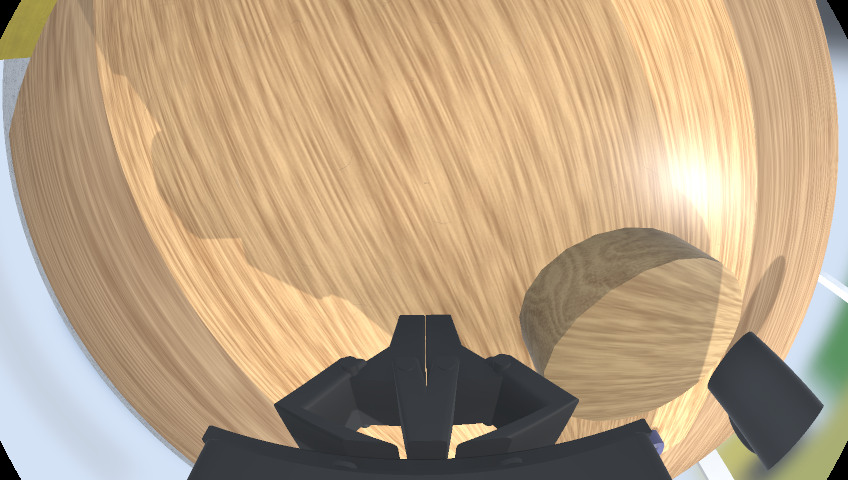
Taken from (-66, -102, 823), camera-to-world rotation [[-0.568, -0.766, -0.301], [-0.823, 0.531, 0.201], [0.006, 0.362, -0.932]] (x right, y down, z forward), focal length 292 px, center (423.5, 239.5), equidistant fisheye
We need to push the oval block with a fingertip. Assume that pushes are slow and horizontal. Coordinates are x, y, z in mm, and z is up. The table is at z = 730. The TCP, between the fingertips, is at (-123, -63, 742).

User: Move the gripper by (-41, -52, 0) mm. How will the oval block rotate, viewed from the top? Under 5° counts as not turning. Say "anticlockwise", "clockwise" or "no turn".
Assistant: no turn
